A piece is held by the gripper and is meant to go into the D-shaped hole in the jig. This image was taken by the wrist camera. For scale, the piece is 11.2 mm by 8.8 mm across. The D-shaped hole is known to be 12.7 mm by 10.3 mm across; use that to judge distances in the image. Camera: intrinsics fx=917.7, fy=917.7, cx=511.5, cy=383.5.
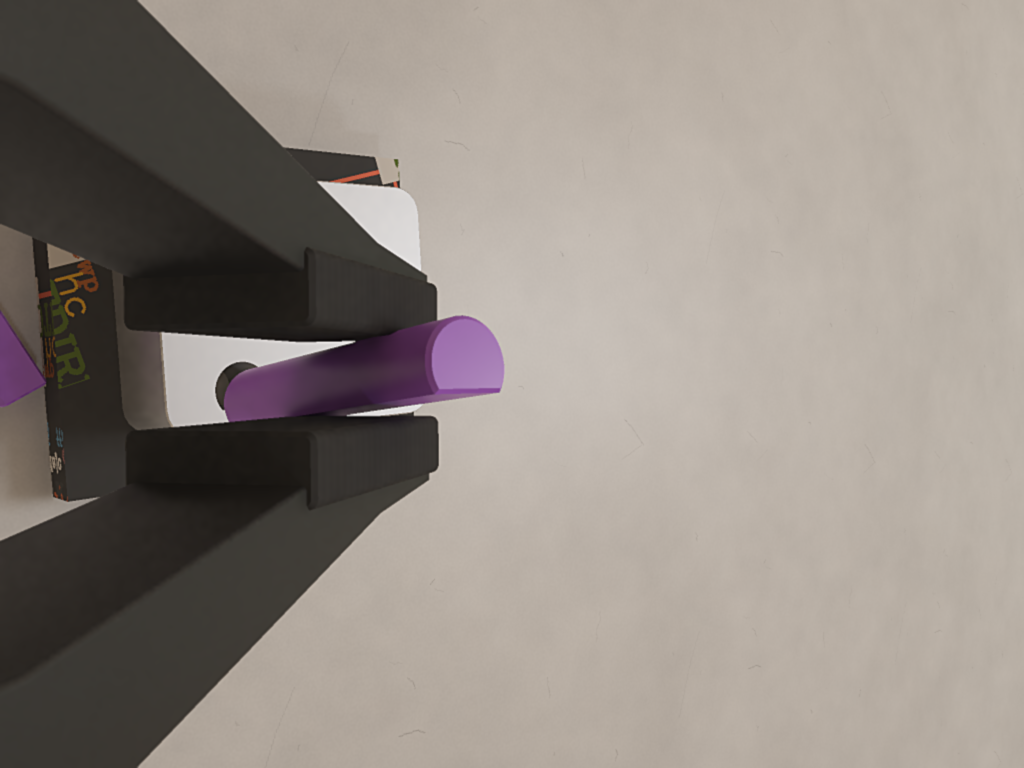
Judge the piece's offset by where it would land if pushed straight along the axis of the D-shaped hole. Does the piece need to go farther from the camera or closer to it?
Farther from the camera, by 25.2 mm.
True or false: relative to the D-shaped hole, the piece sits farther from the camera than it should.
False
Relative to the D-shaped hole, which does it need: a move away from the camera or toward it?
away
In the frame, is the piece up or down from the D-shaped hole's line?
It's down from the line in the frame.
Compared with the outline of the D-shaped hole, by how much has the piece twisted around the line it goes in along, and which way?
Clockwise, 3.6°.
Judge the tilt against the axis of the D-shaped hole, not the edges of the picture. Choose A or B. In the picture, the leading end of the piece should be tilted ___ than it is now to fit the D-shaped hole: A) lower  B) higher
B
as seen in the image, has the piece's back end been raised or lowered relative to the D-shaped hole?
it's been raised.
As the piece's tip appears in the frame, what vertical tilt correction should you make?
Tip tilted up
